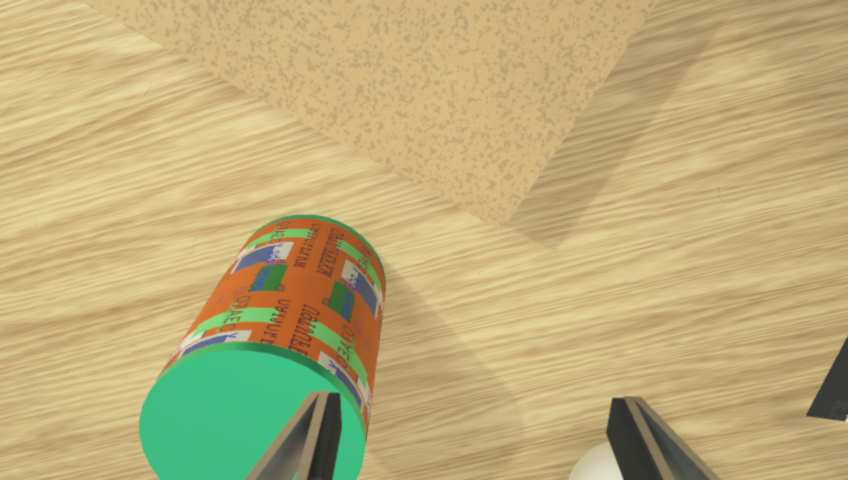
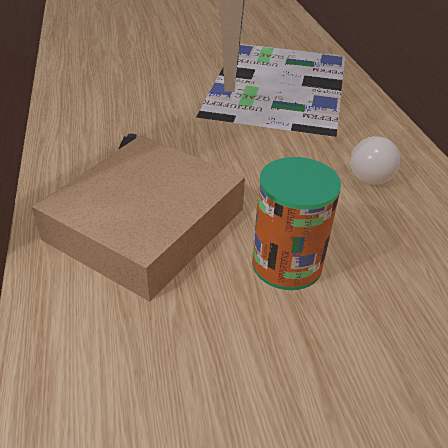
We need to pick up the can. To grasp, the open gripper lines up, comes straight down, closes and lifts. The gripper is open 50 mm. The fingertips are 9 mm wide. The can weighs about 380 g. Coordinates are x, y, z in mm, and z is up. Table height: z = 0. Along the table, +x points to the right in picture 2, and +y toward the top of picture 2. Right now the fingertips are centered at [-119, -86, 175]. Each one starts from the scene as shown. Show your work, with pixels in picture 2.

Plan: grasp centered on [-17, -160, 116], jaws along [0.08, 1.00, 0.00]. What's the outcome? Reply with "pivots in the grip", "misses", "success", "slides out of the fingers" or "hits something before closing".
Open fingertips: [346, 193] and [341, 161]
Their height above the table: 116 mm
Way in: clear.
Between the pads: nothing. They close 6 mm short of it.
Answer: misses

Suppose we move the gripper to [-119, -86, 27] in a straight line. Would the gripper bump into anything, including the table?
Path of the gripper's tip: [231, 76] to [226, 200]
Height above the table: 175 mm to 27 mm
After 128 mm, a finger hits the box at [225, 172].
Answer: Yes
